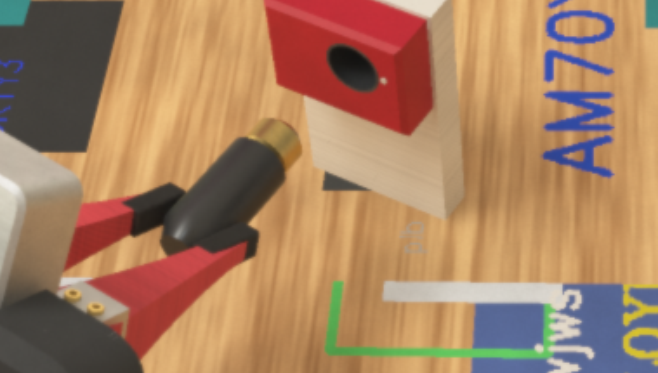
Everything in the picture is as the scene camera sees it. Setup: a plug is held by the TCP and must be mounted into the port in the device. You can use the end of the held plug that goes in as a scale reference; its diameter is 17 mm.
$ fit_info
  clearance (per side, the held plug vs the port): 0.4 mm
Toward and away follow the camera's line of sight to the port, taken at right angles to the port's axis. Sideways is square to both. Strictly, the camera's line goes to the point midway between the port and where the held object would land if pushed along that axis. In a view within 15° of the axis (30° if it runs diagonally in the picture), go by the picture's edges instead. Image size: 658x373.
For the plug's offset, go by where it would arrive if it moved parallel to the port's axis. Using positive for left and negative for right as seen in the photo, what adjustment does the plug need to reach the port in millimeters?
-2.4 mm
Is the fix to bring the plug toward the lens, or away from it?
Toward the lens, 12.1 mm.
